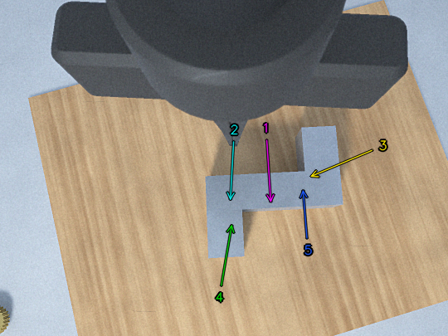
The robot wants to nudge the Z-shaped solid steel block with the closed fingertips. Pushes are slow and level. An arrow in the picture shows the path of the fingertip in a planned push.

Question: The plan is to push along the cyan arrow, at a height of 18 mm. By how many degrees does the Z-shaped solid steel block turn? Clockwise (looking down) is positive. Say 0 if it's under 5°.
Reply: -18
